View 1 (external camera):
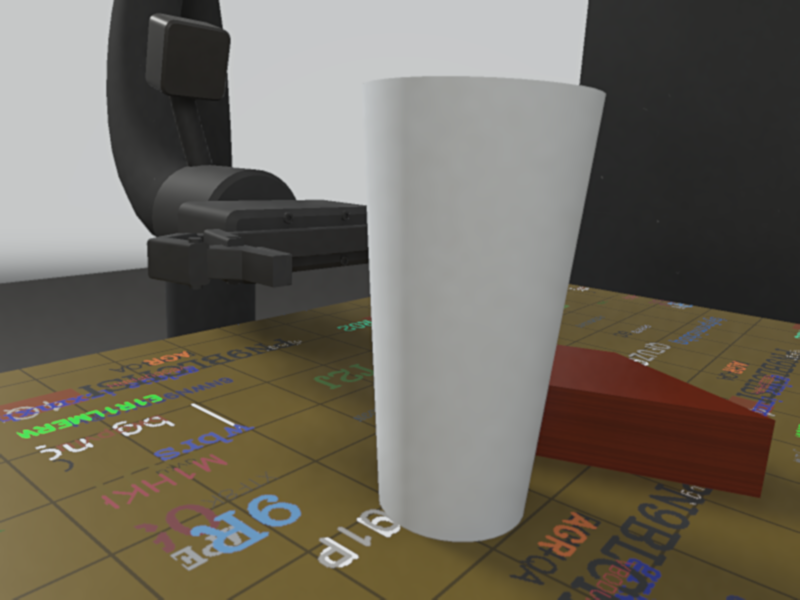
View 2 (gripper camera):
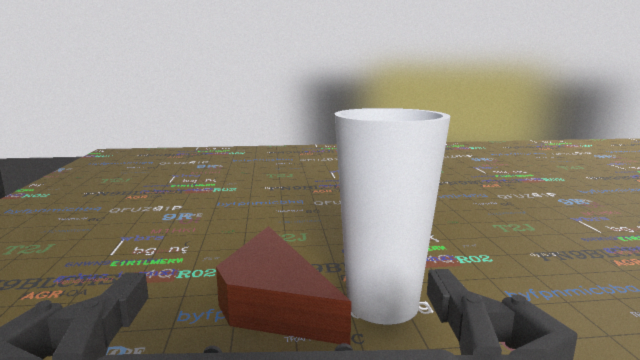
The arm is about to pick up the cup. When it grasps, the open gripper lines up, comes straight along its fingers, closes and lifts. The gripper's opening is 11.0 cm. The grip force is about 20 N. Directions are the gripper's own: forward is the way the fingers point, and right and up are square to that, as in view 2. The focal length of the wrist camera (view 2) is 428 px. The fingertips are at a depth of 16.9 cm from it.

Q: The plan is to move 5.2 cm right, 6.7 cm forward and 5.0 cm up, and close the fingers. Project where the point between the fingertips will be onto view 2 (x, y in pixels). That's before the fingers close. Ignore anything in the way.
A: (393, 129)

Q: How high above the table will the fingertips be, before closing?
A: 10.7 cm

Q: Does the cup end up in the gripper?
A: Yes

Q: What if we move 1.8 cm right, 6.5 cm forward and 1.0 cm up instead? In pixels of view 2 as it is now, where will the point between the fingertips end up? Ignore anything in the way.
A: (326, 205)

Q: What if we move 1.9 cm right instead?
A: (337, 282)

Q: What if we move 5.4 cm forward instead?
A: (293, 231)

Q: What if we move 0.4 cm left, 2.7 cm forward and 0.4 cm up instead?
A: (282, 245)
